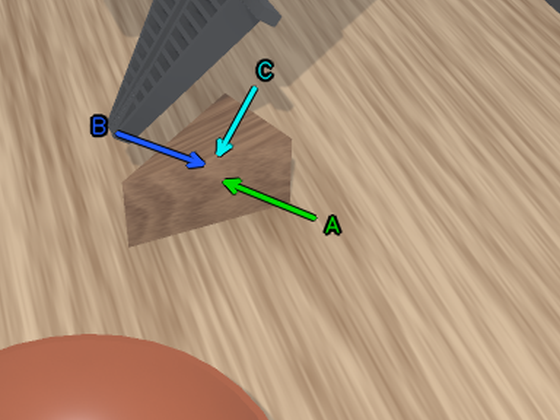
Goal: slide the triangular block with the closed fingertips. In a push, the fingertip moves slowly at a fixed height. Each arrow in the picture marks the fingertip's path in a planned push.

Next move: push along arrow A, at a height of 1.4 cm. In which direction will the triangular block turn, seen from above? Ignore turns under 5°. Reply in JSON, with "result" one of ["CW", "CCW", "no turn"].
{"result": "CCW"}
